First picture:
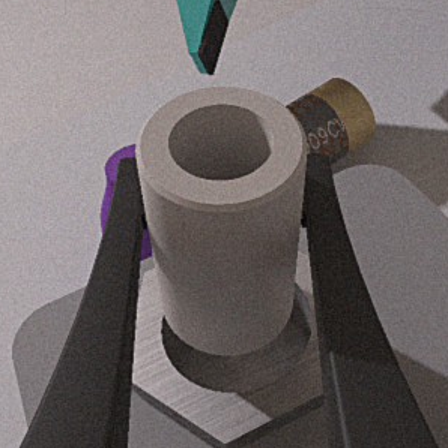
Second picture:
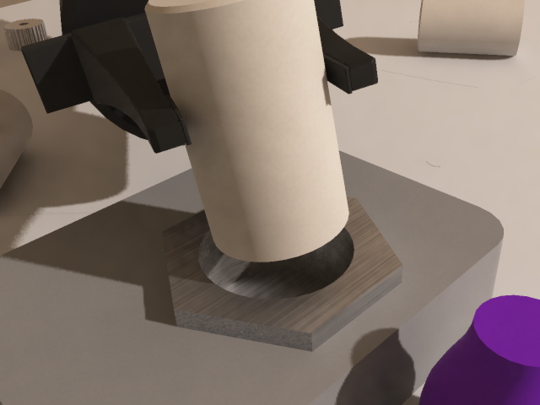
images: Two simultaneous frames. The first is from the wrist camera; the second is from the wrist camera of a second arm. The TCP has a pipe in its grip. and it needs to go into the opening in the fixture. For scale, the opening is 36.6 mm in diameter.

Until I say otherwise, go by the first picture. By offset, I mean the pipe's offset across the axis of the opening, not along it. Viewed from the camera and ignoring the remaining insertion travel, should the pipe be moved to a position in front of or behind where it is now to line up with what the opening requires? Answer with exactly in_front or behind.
in_front
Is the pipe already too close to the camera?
No
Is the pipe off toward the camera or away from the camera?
away from the camera
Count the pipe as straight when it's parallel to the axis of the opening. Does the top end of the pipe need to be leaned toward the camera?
No
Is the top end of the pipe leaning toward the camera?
Yes
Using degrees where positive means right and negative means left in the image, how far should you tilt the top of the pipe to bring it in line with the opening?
-6°
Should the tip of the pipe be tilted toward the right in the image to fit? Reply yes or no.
yes
